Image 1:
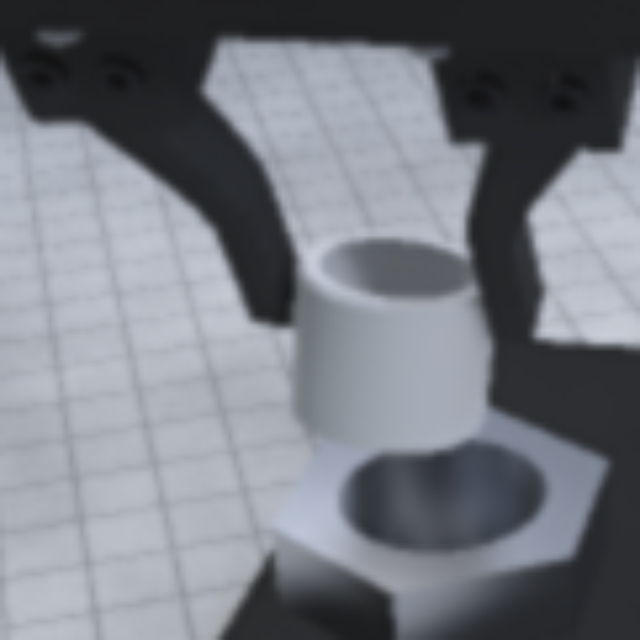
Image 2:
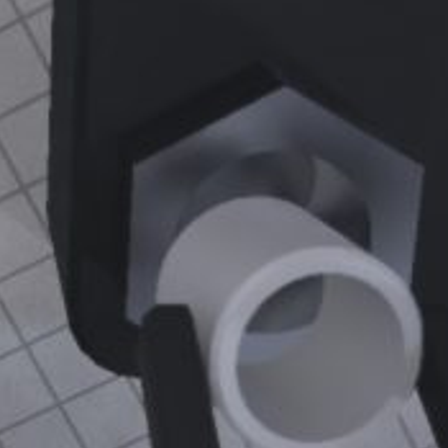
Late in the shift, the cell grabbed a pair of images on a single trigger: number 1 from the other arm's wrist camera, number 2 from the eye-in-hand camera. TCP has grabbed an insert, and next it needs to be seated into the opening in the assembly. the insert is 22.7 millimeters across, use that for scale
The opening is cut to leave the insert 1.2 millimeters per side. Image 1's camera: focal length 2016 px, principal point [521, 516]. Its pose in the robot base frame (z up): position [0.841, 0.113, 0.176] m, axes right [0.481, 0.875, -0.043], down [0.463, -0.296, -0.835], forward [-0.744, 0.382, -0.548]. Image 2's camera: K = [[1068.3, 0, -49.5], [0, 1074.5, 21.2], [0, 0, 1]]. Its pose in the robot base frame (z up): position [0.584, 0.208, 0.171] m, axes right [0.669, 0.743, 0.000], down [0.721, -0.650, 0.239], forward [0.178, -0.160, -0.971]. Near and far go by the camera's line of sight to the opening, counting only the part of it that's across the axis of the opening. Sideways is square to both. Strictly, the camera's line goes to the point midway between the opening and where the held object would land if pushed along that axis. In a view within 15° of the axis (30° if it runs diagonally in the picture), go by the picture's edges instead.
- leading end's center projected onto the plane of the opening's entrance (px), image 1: [395, 491]
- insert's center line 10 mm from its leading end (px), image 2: [288, 327]
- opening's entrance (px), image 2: [272, 244]
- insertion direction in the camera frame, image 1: [0.04, 0.84, 0.55]
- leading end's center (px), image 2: [251, 291]
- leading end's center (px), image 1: [387, 408]
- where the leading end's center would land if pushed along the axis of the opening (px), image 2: [226, 247]

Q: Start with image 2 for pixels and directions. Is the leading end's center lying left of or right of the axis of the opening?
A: left

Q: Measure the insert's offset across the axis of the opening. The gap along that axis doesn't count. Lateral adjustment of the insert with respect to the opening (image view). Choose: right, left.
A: Right
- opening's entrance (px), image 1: [442, 493]
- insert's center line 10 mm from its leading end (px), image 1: [393, 330]
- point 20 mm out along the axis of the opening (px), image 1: [431, 345]
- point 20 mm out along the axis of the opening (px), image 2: [326, 325]

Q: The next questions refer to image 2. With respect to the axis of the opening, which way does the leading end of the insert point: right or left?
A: left
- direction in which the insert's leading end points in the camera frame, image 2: [-0.12, -0.13, 0.98]
